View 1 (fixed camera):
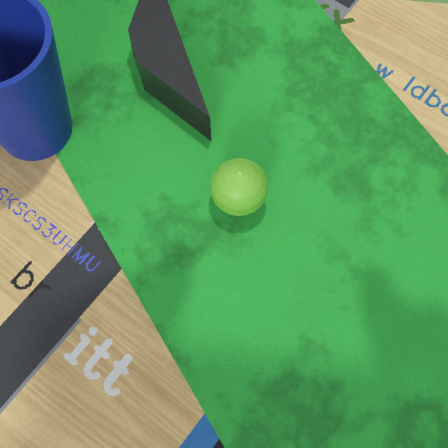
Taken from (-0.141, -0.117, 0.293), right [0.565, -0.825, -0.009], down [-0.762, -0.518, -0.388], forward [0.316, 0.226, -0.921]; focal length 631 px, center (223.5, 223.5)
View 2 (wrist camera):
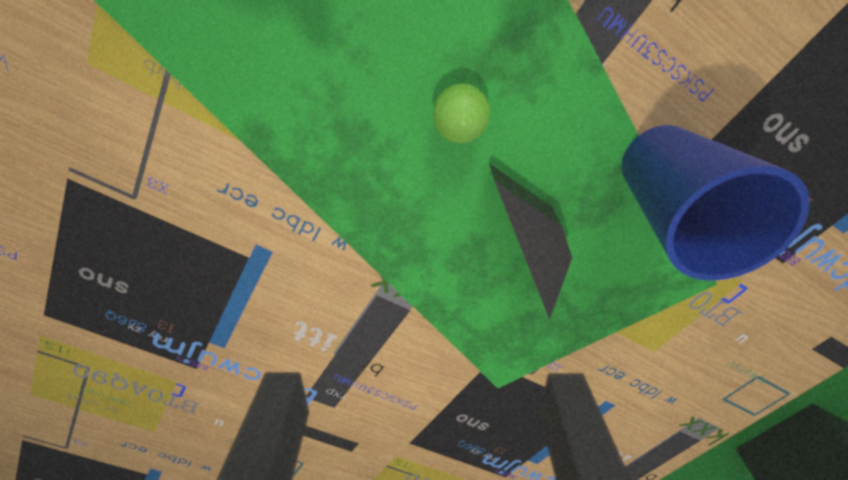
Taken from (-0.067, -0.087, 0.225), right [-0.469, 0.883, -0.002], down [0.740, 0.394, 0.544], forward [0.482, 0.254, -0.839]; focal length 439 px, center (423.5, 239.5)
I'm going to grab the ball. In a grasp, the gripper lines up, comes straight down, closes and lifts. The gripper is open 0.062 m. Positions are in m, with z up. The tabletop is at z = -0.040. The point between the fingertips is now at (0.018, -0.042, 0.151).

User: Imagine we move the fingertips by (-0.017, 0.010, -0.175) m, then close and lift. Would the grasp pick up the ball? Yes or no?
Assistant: Yes

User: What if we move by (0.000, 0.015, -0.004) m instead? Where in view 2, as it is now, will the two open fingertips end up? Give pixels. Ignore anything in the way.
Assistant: (361, 398) and (584, 398)

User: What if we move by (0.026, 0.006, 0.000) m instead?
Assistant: (293, 449) and (505, 450)
